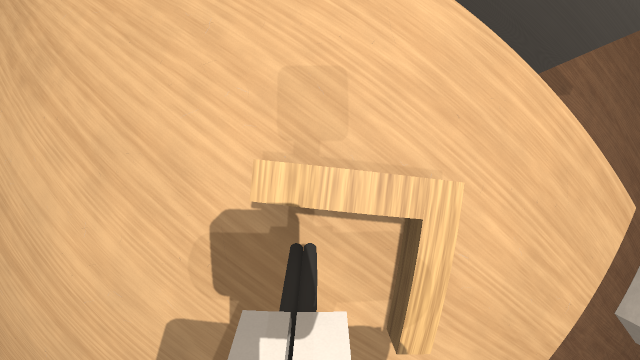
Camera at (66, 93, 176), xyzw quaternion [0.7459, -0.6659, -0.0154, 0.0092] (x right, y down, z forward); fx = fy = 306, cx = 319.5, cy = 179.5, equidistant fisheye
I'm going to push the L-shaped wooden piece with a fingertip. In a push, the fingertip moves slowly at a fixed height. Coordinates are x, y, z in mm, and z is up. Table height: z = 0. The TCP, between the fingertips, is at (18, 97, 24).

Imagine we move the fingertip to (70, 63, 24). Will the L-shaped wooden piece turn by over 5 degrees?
Yes.

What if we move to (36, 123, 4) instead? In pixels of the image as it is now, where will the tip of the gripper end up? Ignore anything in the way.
(266, 215)

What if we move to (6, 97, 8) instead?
(303, 272)
